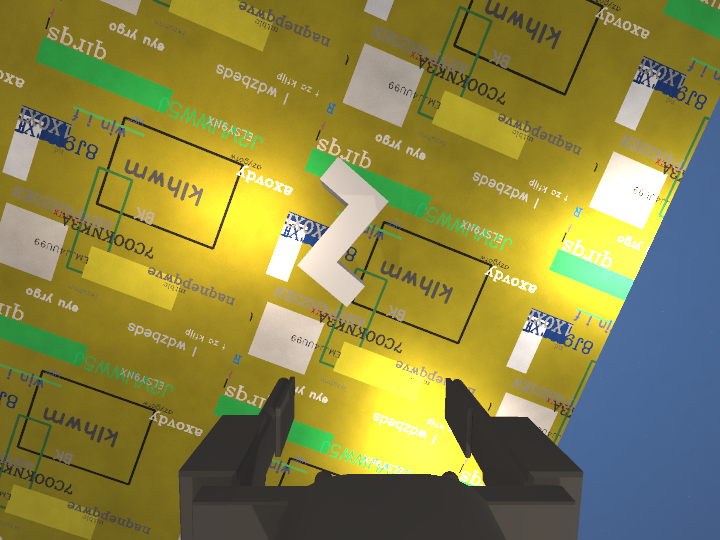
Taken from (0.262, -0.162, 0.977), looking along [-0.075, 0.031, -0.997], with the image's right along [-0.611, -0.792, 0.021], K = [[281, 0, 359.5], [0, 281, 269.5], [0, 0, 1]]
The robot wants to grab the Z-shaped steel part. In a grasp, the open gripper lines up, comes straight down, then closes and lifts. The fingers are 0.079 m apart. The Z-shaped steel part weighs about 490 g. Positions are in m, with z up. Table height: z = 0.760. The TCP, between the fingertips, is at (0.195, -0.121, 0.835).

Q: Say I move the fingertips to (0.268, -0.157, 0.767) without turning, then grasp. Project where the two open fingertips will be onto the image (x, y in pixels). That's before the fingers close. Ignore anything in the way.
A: (290, 245) and (396, 247)

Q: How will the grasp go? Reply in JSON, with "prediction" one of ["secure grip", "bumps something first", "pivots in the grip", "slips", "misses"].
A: {"prediction": "secure grip"}

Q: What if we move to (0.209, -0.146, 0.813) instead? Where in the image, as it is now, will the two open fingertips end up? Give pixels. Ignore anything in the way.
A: (320, 333) and (452, 335)

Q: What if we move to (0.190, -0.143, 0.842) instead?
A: (333, 386) and (490, 387)

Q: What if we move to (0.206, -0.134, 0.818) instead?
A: (307, 353) and (442, 355)

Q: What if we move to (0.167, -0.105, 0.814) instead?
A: (311, 429) and (440, 430)

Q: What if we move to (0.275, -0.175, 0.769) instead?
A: (303, 222) and (411, 224)

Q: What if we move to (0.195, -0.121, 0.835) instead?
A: (295, 397) and (445, 398)
